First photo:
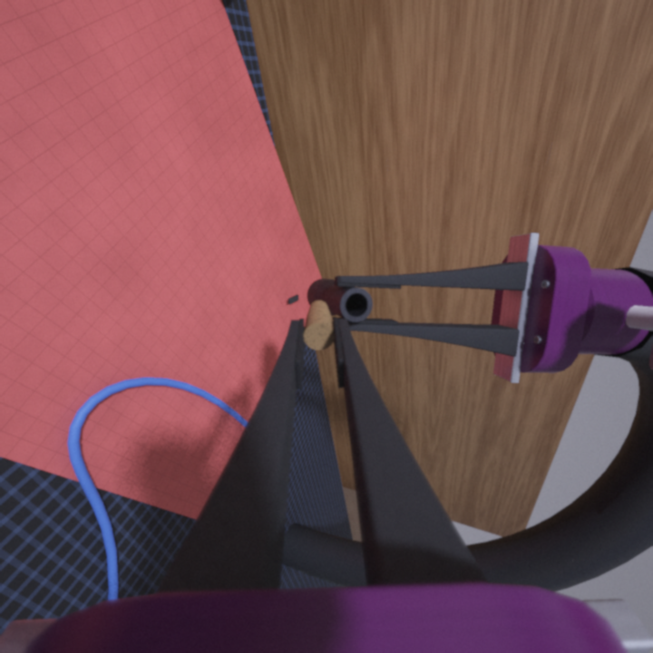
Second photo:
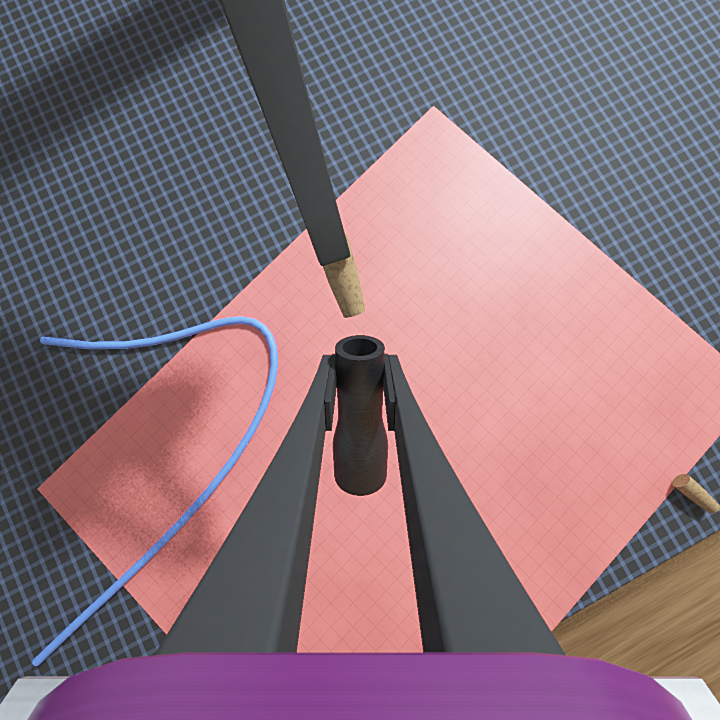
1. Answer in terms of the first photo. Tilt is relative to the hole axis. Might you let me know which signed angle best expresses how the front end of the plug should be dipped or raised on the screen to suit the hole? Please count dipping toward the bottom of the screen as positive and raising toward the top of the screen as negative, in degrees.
+20°

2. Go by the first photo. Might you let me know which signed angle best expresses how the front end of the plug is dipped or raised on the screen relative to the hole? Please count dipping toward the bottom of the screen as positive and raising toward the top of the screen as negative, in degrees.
-20°

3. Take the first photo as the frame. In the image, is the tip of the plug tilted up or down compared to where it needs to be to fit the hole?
up

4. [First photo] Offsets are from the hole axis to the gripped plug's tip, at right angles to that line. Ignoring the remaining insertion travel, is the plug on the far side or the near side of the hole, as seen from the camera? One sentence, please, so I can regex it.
It is on the near side.

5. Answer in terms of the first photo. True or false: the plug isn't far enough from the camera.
True

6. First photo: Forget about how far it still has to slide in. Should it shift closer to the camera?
No

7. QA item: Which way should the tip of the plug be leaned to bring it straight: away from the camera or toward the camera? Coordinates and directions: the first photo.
The tip should be leaned 7° toward the camera.

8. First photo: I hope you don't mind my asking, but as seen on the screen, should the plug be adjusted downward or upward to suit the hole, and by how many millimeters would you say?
Upward, 9.2 mm

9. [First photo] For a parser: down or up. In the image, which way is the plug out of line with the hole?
down
